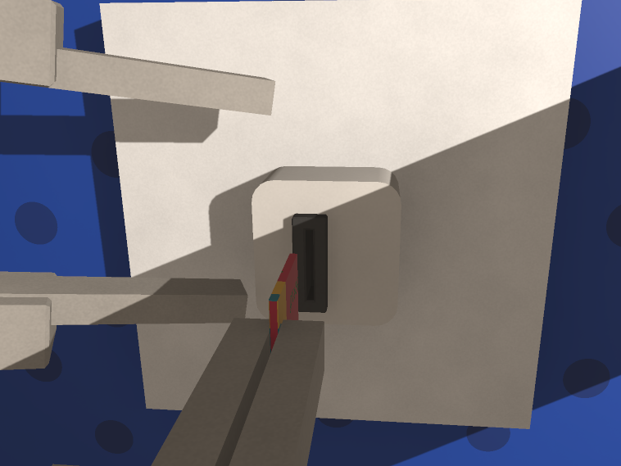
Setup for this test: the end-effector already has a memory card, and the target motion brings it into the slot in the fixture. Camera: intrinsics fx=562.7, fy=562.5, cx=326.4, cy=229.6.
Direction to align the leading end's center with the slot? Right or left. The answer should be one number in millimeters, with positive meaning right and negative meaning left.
1.6

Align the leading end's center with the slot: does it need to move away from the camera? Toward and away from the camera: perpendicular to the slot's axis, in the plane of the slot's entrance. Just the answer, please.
Yes

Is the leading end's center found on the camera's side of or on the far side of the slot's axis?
Camera's side

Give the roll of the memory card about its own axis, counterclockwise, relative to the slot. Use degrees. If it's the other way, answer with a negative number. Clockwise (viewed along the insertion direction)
0

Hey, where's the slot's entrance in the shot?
(309, 266)

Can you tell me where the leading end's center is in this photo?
(294, 293)

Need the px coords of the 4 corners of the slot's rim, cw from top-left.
(305, 230), (312, 230), (313, 301), (306, 300)

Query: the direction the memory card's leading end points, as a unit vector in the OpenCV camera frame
[0.09, -0.29, 0.95]

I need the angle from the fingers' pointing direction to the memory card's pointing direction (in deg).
1

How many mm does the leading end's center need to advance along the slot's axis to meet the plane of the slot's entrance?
24.4 mm

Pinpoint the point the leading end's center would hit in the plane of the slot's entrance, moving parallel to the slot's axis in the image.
(305, 263)

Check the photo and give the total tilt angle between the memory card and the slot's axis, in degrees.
1
